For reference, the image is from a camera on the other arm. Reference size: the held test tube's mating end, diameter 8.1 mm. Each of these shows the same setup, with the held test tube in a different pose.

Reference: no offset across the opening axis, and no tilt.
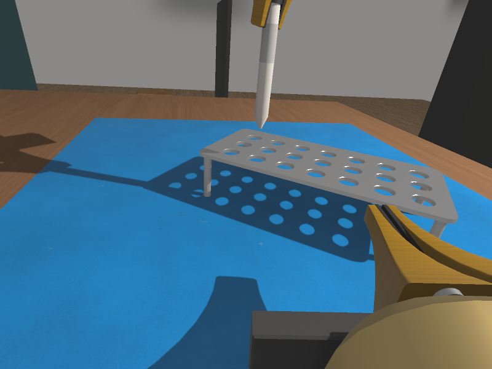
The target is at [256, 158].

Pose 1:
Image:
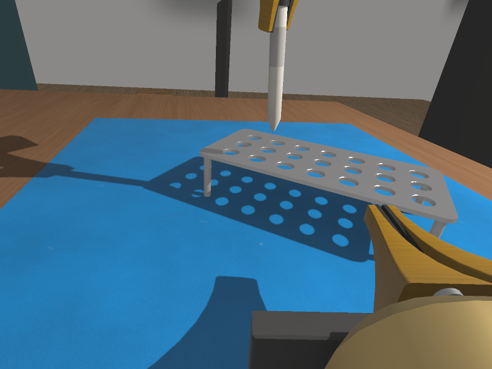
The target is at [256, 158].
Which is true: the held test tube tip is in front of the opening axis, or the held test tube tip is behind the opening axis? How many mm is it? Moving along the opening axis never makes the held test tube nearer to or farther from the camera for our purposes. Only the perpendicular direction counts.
behind, 1.2 mm
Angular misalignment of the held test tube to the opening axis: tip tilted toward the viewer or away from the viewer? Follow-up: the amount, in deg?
away, 5 degrees
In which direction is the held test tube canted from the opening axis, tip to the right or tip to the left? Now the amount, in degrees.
right, 4 degrees
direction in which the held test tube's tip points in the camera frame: [0.01, 0.84, 0.54]

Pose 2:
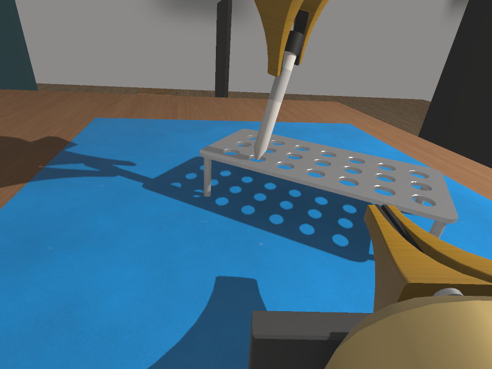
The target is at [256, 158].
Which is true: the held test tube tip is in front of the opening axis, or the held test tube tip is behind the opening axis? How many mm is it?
in front, 3.5 mm
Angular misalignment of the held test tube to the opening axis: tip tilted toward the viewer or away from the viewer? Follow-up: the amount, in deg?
toward, 13 degrees
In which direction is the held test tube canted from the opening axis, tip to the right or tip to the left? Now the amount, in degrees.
left, 12 degrees
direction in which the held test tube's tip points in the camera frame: [-0.29, 0.93, 0.25]

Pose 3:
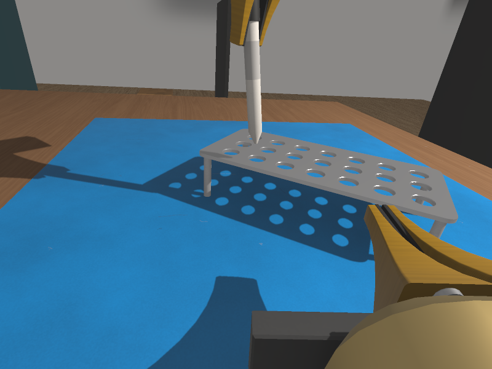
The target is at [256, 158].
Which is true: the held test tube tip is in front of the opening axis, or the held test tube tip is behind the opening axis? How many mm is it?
in front, 4.5 mm
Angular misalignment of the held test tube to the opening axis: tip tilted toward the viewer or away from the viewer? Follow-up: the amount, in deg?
0 degrees
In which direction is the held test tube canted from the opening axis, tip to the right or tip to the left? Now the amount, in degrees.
right, 8 degrees
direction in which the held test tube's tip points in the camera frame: [0.06, 0.89, 0.45]

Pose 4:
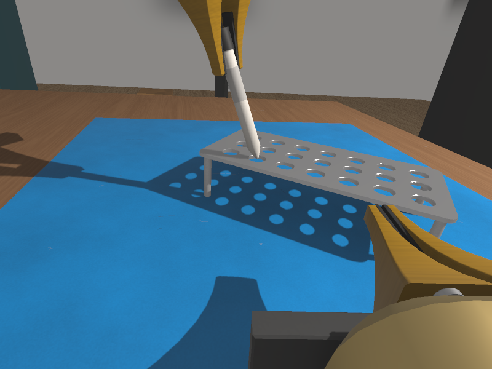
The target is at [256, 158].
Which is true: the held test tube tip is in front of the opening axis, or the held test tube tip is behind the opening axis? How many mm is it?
in front, 0.6 mm
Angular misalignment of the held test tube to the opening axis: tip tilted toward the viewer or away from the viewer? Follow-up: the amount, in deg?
toward, 1 degree
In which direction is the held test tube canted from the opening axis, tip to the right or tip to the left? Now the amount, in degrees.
right, 21 degrees
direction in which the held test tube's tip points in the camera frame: [0.28, 0.87, 0.40]

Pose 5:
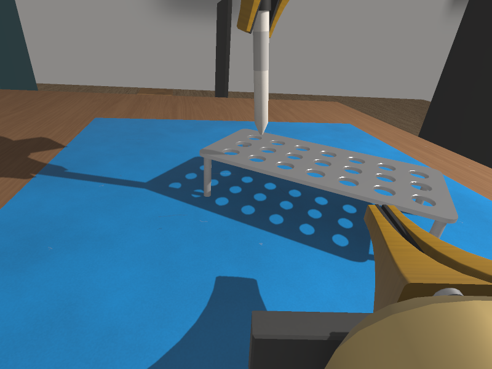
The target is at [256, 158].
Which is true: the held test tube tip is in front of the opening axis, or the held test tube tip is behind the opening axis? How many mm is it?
in front, 0.7 mm
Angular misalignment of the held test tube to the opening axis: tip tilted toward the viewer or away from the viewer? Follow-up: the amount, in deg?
away, 4 degrees
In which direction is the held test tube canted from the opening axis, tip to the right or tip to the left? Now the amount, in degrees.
right, 6 degrees
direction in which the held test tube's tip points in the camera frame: [0.03, 0.85, 0.52]

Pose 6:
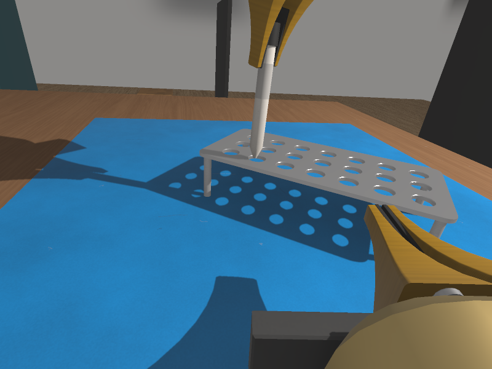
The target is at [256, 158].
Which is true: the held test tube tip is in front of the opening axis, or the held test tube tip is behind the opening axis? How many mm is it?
in front, 2.1 mm
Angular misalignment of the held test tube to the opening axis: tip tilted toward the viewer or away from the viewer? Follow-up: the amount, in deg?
toward, 2 degrees
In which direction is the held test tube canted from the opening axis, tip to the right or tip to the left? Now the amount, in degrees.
left, 1 degree
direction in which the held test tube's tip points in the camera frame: [-0.10, 0.89, 0.44]

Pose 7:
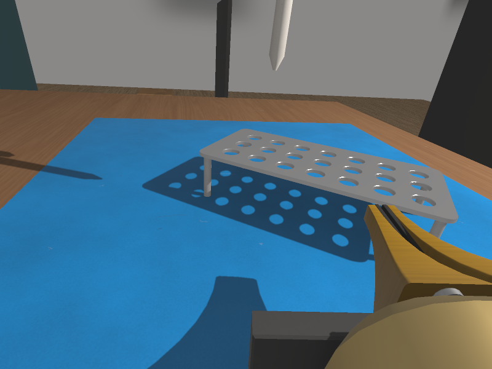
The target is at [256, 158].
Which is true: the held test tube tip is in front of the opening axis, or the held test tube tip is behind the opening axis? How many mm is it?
in front, 3.3 mm
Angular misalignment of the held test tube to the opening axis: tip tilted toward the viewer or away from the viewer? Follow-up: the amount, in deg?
toward, 2 degrees
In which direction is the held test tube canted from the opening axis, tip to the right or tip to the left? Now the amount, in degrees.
left, 2 degrees
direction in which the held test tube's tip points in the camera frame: [-0.11, 0.90, 0.43]
